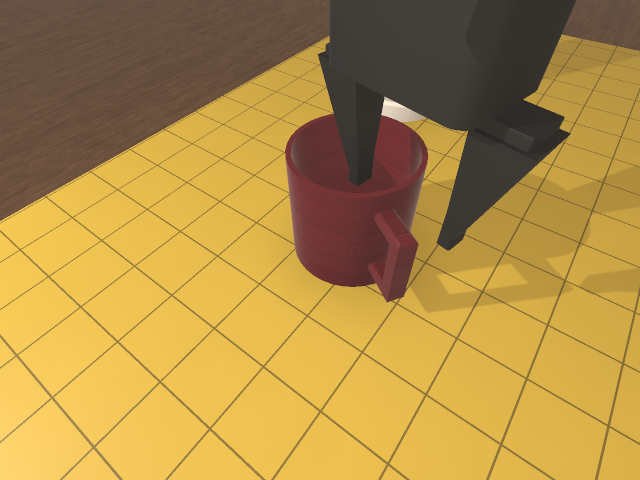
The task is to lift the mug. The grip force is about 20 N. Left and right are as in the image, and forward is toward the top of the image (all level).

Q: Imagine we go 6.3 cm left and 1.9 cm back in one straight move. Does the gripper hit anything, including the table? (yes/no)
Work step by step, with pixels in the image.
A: Path of the gripper's tip: (401, 207) to (293, 232)
Height above the table: 6.8 cm to 6.8 cm
After 1.2 cm, a finger hits the mug at (418, 243).
Answer: yes
